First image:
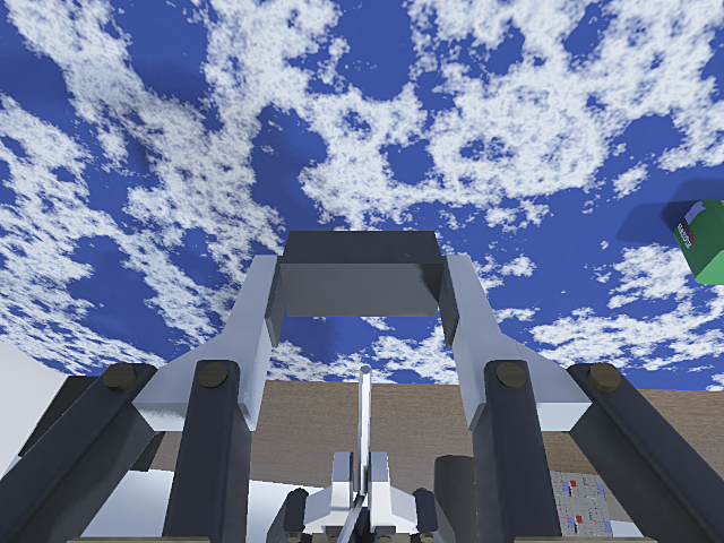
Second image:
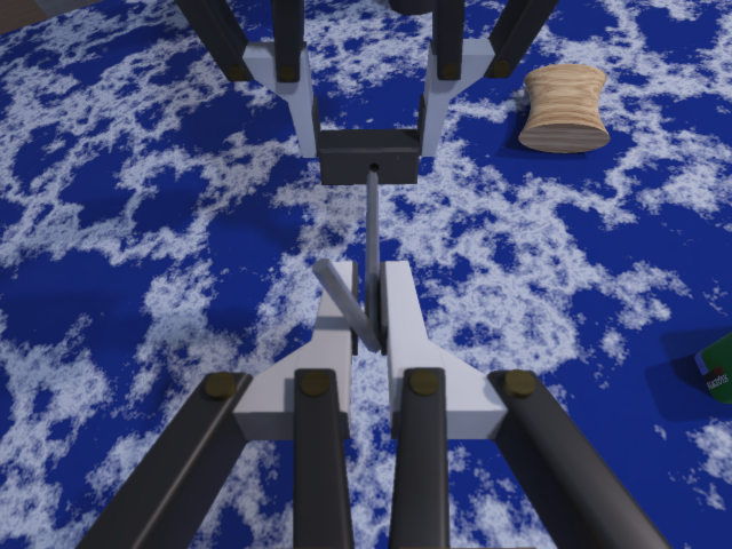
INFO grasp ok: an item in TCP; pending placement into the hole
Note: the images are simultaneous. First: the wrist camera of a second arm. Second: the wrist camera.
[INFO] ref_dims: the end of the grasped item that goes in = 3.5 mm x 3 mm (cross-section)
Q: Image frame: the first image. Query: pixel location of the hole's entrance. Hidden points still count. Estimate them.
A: (368, 301)
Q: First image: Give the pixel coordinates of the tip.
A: (365, 369)
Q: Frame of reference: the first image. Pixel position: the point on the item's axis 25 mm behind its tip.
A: (364, 427)
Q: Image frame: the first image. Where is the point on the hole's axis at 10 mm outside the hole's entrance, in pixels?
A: (368, 330)
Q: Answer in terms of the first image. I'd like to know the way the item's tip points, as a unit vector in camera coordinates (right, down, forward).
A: [0.01, -0.82, -0.57]
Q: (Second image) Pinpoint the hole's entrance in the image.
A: (374, 168)
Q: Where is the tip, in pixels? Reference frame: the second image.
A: (372, 176)
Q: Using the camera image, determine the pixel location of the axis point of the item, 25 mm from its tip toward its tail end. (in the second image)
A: (372, 224)
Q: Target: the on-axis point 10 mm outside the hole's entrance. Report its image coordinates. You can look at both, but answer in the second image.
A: (374, 183)
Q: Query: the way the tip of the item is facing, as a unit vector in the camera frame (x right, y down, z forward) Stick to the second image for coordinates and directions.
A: [0.01, -0.69, 0.72]
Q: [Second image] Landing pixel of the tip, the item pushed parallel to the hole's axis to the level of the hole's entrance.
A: (371, 150)
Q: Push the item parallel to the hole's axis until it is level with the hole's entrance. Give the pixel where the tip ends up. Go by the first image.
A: (365, 319)
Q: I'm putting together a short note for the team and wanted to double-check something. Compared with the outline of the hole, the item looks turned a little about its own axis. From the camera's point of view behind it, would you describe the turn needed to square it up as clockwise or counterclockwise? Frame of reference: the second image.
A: Clockwise
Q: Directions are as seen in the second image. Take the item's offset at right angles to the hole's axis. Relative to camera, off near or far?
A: Near
